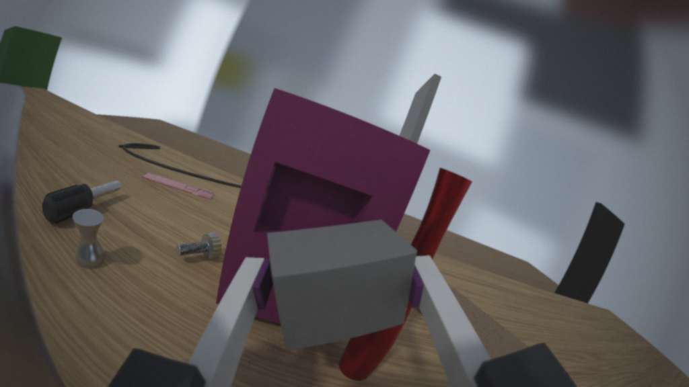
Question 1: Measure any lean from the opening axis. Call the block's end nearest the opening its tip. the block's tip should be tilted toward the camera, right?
no
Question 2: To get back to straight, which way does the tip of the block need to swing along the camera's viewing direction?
Away from the camera
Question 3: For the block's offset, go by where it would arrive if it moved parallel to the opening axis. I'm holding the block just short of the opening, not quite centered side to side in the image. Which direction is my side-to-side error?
Rightward.
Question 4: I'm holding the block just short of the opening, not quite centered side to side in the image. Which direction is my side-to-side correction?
Leftward.
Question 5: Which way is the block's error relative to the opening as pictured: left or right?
Right
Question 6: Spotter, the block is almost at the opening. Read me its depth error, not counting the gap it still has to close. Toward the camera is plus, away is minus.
-13.0 mm
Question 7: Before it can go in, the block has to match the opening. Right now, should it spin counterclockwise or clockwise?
clockwise
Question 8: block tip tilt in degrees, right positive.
-11
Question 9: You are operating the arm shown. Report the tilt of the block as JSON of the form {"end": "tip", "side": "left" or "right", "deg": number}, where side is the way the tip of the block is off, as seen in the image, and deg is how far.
{"end": "tip", "side": "left", "deg": 11}
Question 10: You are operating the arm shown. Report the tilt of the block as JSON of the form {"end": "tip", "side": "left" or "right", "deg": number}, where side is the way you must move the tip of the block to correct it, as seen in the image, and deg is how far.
{"end": "tip", "side": "right", "deg": 11}
